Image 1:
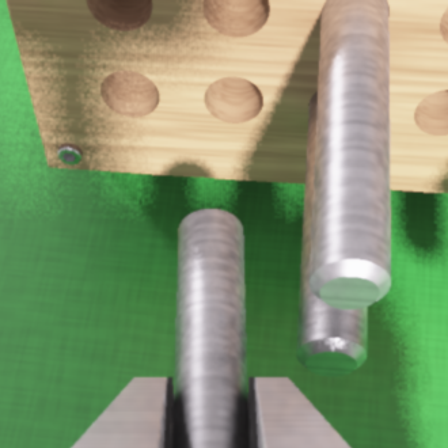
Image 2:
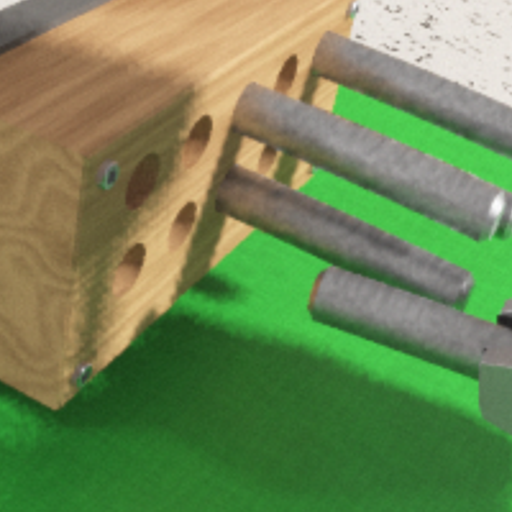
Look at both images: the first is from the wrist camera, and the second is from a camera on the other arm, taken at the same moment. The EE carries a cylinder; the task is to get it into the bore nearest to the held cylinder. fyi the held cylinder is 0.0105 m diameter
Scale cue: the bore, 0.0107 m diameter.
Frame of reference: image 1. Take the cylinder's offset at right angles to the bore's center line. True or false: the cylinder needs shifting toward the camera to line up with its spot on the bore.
False
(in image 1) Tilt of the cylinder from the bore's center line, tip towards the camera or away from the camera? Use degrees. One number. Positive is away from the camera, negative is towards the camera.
5
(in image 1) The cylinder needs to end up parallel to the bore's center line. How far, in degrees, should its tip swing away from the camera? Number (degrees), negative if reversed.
-5
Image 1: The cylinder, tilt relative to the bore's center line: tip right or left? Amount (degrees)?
5° left
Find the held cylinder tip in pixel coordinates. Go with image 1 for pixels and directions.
(210, 225)
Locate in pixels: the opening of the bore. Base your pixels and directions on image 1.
(233, 100)
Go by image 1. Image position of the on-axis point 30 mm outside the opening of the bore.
(219, 235)
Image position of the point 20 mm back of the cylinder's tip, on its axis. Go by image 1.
(210, 324)
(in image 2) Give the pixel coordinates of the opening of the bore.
(182, 226)
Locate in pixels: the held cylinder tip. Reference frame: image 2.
(315, 290)
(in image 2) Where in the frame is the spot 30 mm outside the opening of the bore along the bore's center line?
(323, 293)
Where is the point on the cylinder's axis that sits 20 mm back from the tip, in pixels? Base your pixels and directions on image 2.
(420, 327)
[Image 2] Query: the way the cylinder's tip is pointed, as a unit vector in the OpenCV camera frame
[-0.86, -0.36, 0.36]
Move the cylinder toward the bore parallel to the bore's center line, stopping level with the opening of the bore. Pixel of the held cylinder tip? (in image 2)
(178, 226)
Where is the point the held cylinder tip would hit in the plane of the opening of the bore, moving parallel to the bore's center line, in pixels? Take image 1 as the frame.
(225, 96)
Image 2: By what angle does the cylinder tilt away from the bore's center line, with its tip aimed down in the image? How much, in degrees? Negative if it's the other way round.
7
